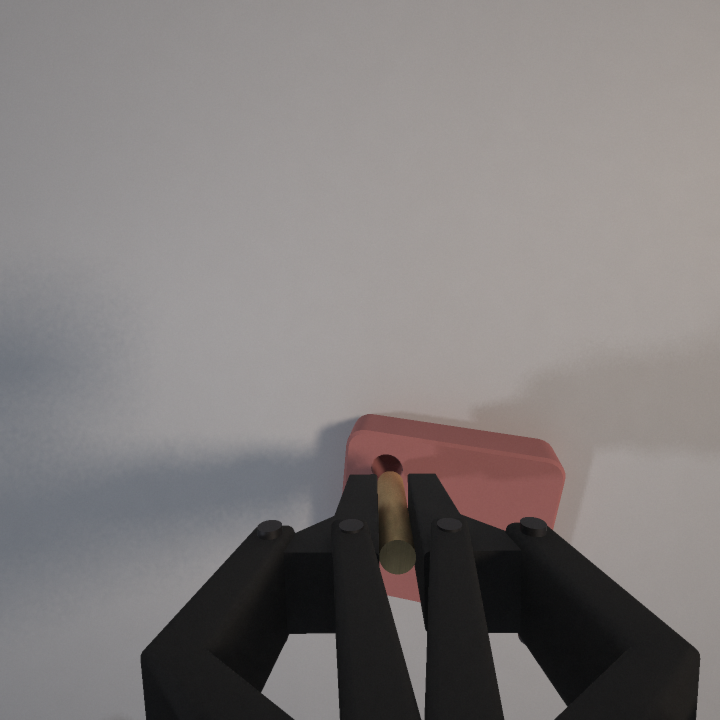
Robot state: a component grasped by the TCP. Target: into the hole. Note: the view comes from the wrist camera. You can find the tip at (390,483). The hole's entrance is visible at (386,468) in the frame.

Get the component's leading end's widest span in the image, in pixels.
26
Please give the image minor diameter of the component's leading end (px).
25
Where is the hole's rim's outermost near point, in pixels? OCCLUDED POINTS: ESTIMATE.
(389,455)
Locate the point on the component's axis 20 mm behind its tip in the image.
(393,514)
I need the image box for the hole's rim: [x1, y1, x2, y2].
[372, 454, 401, 481]
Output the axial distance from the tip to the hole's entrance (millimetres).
7.9
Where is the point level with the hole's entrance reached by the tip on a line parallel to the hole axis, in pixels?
(393,470)
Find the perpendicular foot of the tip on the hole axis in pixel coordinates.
(383,481)
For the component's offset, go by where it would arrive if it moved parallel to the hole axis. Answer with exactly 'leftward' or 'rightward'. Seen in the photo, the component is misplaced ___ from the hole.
rightward
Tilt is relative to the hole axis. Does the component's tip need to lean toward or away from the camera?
It needs to lean toward the camera.
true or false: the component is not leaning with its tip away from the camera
false
